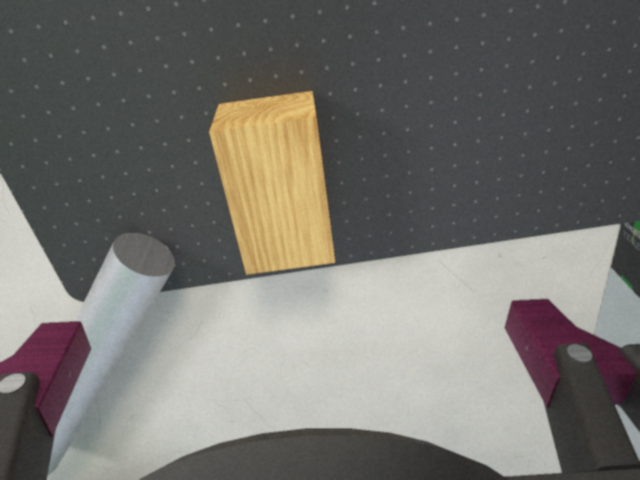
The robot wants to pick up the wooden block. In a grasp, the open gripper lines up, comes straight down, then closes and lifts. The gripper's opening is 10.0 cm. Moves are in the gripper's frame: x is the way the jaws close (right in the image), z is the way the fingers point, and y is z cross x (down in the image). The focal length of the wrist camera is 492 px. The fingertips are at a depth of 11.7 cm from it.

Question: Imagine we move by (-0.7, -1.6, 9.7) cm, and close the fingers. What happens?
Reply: It's held firmly, and lifts cleanly.

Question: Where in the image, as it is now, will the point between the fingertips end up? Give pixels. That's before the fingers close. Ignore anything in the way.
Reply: (274, 119)

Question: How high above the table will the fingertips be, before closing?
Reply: 1.2 cm

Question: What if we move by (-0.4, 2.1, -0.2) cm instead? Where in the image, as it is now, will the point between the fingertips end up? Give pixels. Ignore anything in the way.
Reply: (290, 390)

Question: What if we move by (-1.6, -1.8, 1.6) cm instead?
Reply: (232, 227)

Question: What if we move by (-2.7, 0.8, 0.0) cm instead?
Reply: (190, 355)

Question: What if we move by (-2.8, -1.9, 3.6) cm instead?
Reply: (194, 189)

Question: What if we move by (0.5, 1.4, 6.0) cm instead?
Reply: (311, 235)

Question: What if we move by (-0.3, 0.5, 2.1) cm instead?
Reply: (289, 286)

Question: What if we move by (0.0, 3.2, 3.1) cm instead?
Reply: (301, 331)
